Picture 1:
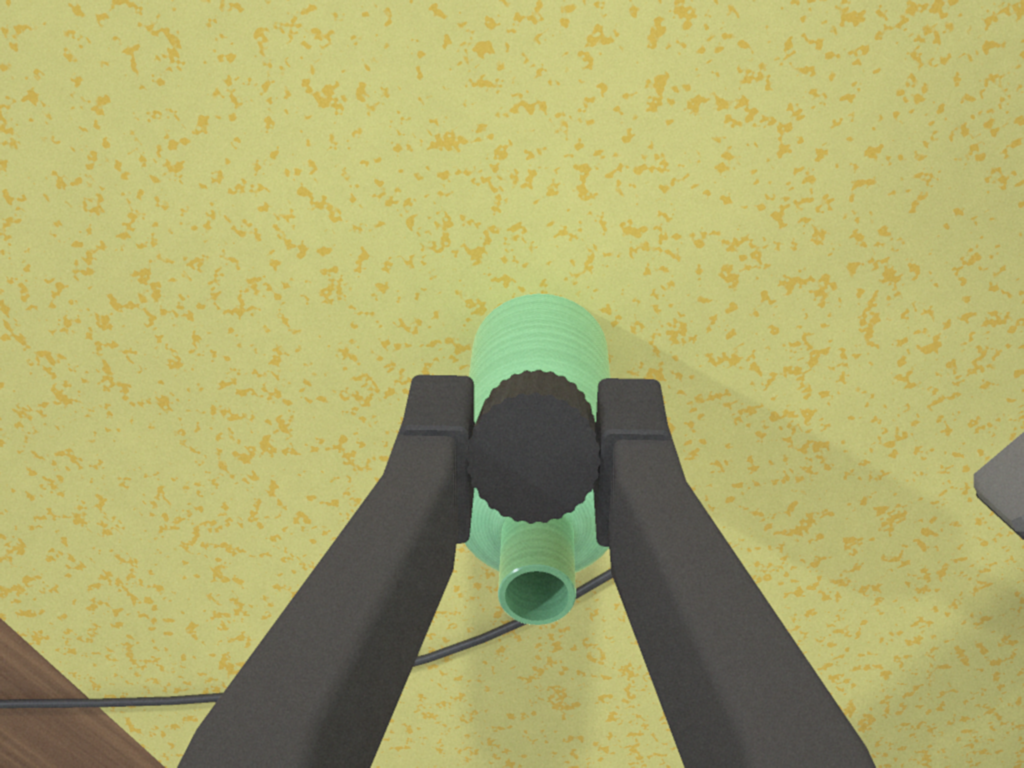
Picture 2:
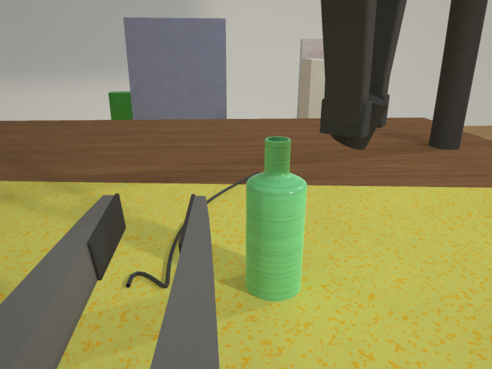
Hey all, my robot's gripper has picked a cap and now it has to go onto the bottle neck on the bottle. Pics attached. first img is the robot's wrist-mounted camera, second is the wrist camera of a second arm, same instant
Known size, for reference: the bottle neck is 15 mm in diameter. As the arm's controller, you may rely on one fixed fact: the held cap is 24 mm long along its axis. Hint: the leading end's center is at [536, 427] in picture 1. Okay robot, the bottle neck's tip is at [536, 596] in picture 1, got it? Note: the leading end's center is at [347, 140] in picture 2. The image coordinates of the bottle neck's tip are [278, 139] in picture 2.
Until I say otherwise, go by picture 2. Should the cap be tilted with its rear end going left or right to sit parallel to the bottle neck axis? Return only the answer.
left
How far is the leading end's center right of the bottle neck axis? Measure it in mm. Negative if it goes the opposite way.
37.8
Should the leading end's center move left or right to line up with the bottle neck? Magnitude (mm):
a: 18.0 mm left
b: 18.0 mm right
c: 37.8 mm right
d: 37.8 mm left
d
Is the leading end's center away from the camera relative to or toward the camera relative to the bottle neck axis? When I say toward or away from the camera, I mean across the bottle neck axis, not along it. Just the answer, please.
toward
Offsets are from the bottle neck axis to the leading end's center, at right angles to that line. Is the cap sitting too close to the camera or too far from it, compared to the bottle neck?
Too close
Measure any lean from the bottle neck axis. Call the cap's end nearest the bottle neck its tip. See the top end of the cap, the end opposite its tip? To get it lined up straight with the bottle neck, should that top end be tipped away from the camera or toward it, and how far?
Away from the camera, 8 degrees.
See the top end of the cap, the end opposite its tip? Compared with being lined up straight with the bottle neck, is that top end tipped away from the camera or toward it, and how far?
Toward the camera, 8 degrees.
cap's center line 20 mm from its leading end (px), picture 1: [533, 452]
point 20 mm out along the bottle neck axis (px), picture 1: [535, 671]
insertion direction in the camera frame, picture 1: [0.03, -0.49, 0.87]
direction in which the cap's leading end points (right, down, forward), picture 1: [0.04, -0.15, 0.99]
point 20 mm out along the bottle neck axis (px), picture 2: [279, 104]
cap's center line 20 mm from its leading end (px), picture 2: [365, 104]
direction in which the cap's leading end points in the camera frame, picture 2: [-0.31, 0.82, 0.49]
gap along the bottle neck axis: 4.8 mm
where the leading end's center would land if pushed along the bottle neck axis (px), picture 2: [346, 149]
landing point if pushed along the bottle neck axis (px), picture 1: [536, 412]
